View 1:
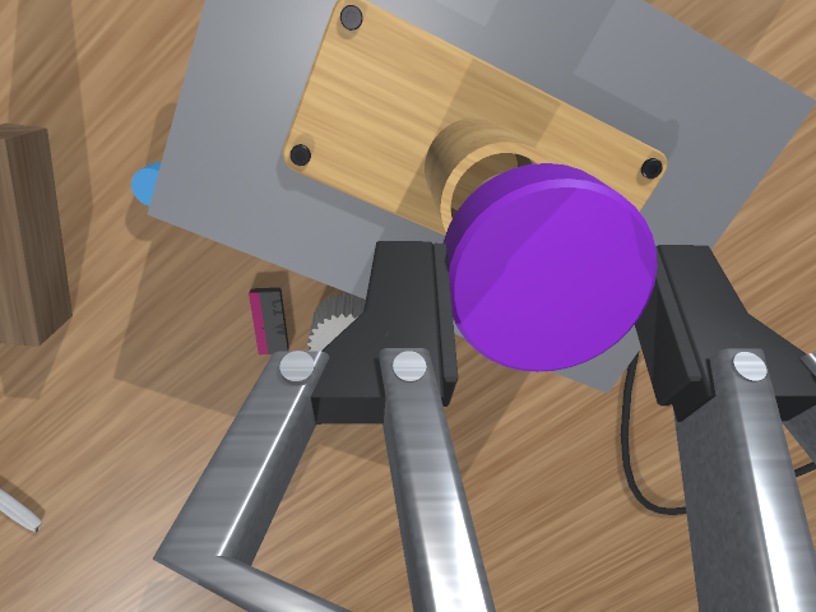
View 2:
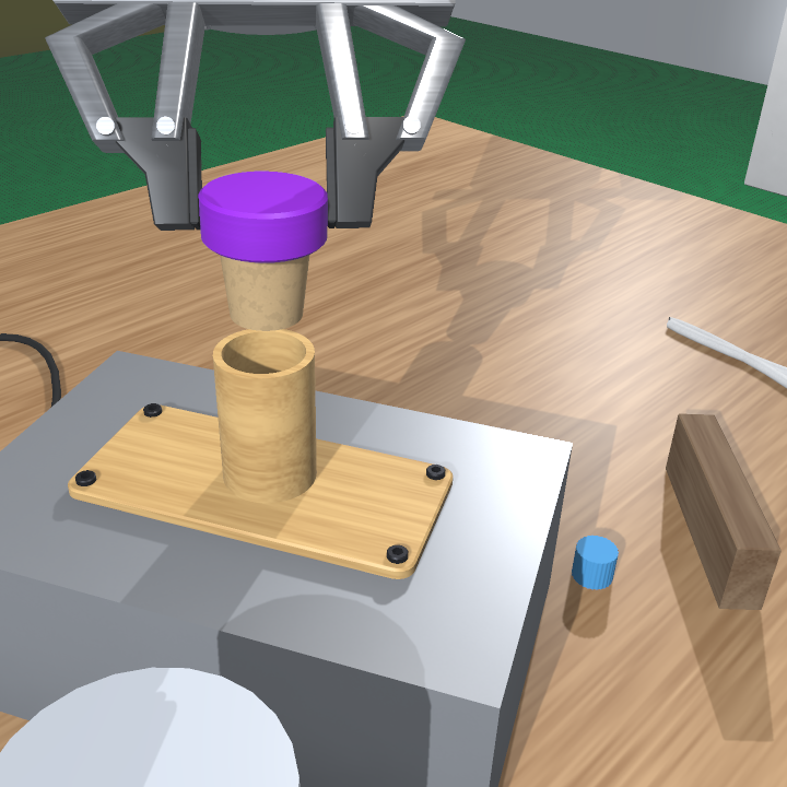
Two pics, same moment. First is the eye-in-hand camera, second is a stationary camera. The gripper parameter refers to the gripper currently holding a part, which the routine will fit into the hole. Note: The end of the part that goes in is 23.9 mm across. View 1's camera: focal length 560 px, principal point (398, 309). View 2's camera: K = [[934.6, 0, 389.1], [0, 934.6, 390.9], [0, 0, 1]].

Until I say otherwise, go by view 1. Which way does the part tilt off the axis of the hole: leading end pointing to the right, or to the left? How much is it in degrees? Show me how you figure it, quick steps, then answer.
Leading end at (508, 219)
30 mm back along its center line: (544, 271)
If it were straight, that would be at (547, 270)
The difference has a component of 3.7 px to the left
At about 5.9 px/mm, that's 3.7 / 5.9 = 0.6 mm
Its rear end leans asin(0.6 / 30) = 1° that way, so its leading end points to the right
Answer: Right, 1°
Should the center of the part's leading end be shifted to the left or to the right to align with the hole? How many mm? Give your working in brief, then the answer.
Leading end at (508, 219), hole at (501, 205)
Gap along the axis ≈ 12.5 mm
Pushed straight in, it lands at (496, 203)
Its miss has a component of 5.3 px to the left
Scale that way ≈ 4.21 px/mm
Offset = 5.3 / 4.21 = 1.3 mm
Answer: Right, 1.3 mm
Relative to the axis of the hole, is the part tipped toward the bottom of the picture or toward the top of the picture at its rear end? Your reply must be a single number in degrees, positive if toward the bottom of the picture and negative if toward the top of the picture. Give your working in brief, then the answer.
Leading end at (508, 219)
30 mm back along its center line: (544, 271)
If it were straight, that would be at (547, 270)
The difference has a component of 1.4 px toward the bottom of the picture
At about 5.6 px/mm, that's 1.4 / 5.6 = 0.2 mm
Its rear end leans asin(0.2 / 30) = 0° that way
Answer: 0
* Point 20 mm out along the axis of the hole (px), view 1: (522, 231)
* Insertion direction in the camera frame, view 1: [-0.04, -0.43, 0.90]
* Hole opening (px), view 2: (264, 351)
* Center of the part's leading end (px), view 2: (266, 313)
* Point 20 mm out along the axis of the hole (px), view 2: (260, 289)
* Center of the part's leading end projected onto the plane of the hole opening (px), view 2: (268, 352)
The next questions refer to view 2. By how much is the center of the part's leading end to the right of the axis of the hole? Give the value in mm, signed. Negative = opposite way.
+1.3
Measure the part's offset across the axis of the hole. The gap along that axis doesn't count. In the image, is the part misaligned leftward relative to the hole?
No
